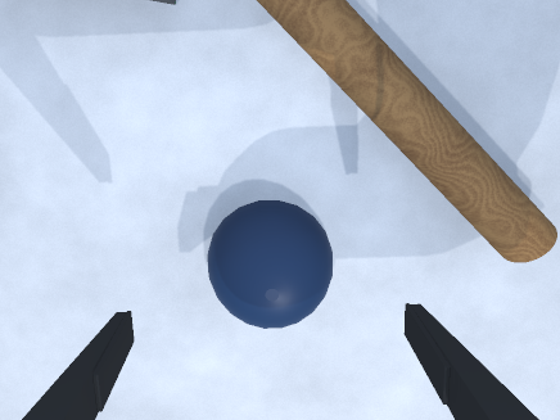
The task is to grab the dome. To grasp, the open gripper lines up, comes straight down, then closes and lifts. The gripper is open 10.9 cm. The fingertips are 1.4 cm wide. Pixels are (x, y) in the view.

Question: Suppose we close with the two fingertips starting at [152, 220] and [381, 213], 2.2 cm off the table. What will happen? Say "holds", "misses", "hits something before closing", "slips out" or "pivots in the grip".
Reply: misses
